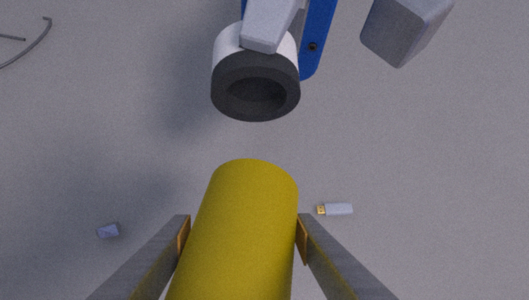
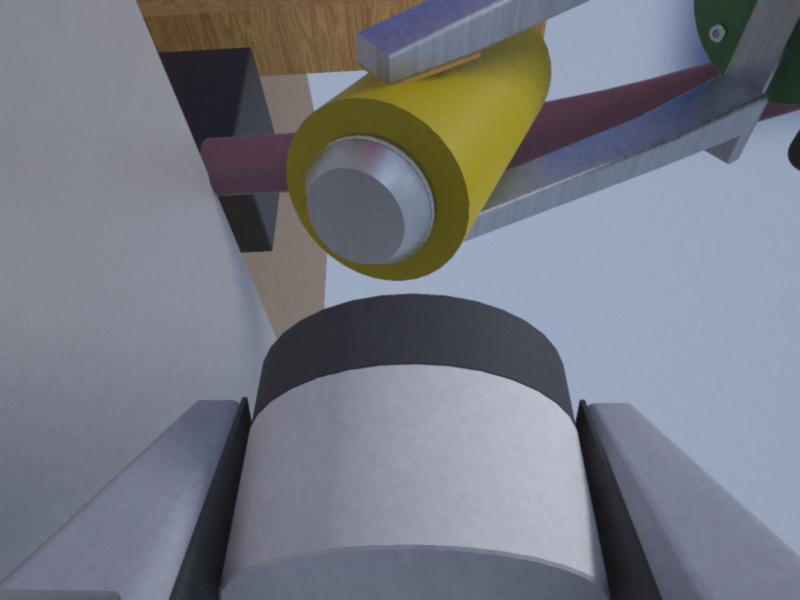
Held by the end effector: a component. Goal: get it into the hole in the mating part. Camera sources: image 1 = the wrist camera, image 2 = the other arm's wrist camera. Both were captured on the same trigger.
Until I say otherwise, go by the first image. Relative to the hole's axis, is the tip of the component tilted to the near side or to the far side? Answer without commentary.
Far side
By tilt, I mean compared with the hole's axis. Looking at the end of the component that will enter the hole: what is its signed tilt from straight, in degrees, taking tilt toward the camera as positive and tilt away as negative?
-22°
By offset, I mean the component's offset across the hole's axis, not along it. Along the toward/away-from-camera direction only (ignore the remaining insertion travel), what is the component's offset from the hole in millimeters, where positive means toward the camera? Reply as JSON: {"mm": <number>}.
{"mm": -8.7}
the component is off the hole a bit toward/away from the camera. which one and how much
away, 8.7 mm
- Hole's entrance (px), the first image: (255, 97)
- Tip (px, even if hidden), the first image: (256, 177)
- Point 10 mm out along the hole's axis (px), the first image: (256, 118)
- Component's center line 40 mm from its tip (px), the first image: (233, 279)
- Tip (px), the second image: (354, 218)
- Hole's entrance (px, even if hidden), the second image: (411, 391)
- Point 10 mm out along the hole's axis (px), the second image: (411, 326)
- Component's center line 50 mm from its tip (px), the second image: (453, 109)
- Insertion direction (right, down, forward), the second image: [-0.02, 0.76, -0.65]
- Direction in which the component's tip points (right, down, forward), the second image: [-0.38, 0.57, -0.73]
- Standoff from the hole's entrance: 30.7 mm
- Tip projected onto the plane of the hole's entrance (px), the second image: (339, 389)
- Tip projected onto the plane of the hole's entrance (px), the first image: (255, 110)
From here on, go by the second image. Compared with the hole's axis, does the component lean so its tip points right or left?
Left
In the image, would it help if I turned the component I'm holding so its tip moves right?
Yes
